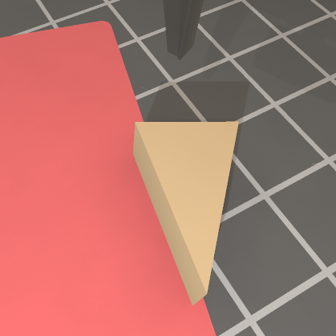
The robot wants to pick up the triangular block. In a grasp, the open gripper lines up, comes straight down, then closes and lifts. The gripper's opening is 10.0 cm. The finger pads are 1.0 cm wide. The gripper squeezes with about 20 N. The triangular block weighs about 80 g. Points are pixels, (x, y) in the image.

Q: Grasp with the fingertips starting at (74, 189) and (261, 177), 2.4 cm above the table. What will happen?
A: It's held firmly, and lifts cleanly.
